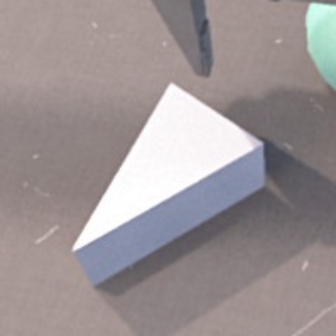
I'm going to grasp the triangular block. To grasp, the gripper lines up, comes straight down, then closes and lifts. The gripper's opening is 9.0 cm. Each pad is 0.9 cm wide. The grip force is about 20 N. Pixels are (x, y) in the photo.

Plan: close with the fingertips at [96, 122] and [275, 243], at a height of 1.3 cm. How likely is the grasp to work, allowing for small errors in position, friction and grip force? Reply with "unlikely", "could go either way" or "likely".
likely
